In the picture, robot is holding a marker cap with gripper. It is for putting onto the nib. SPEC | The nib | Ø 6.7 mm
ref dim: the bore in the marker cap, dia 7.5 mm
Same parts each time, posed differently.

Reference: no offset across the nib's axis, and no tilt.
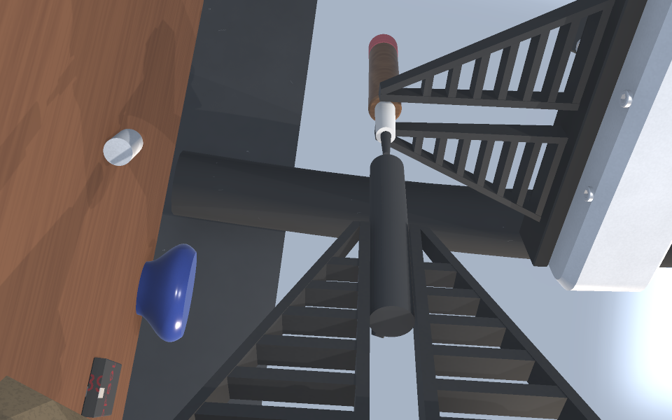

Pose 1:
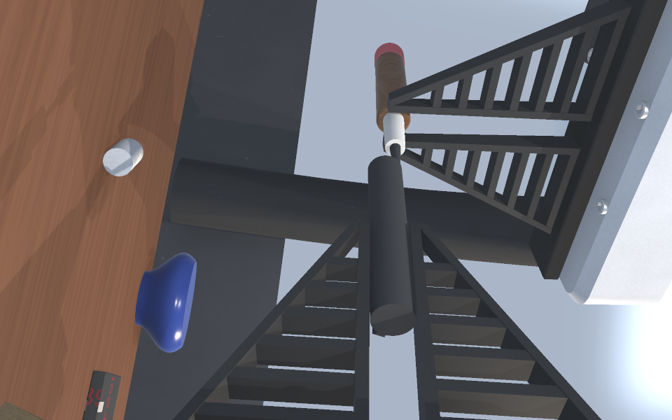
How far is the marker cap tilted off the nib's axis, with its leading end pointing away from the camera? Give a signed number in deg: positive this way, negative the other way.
+1
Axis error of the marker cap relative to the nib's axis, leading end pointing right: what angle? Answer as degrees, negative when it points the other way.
-1
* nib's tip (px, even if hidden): (396, 168)
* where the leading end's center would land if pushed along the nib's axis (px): (384, 168)
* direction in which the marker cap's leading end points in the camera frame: [0.04, -0.61, 0.79]
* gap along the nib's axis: 0.5 mm

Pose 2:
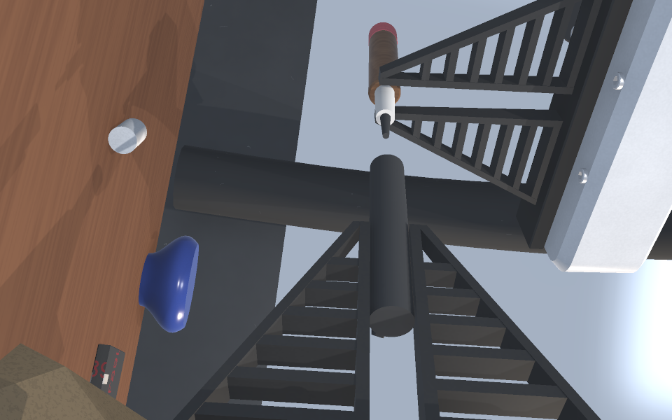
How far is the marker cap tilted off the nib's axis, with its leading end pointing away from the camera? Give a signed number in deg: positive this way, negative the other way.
0
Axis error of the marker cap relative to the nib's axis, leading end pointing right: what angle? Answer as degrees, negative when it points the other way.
0
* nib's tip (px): (385, 135)
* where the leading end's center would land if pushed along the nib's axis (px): (385, 140)
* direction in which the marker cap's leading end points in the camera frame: [0.05, -0.62, 0.78]
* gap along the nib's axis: 14.8 mm

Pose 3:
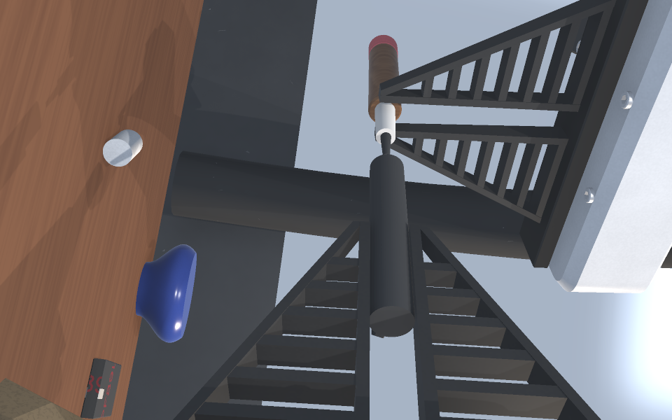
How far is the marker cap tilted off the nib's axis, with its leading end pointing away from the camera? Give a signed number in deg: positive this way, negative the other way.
0
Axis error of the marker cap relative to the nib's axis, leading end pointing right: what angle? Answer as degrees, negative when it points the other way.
0
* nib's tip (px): (386, 156)
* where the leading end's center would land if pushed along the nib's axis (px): (386, 156)
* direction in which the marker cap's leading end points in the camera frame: [0.05, -0.62, 0.78]
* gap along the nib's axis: 6.0 mm
